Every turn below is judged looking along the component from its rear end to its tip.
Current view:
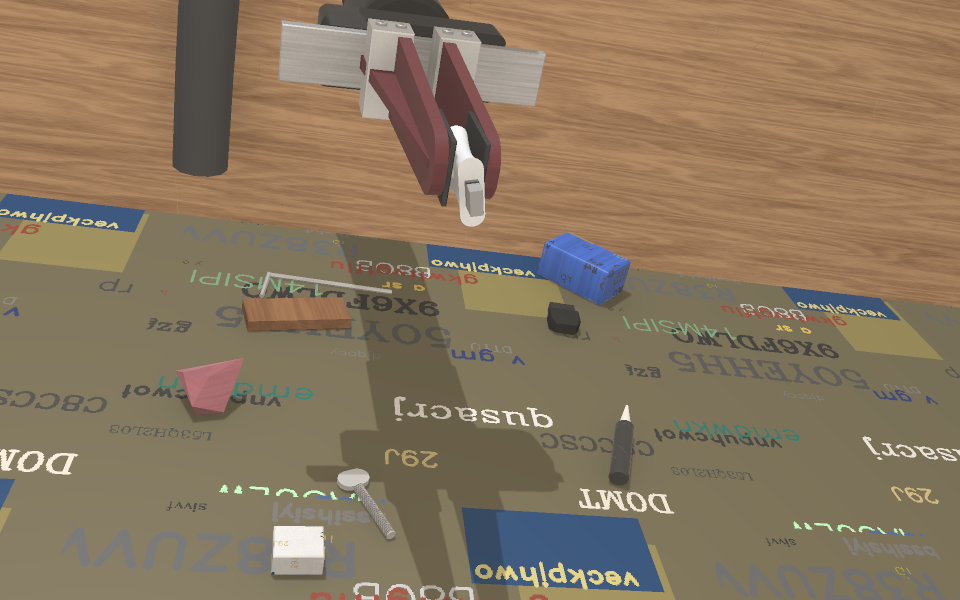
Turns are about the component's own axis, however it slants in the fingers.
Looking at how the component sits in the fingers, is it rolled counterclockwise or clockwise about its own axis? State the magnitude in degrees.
12 degrees clockwise

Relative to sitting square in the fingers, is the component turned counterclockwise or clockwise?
Clockwise
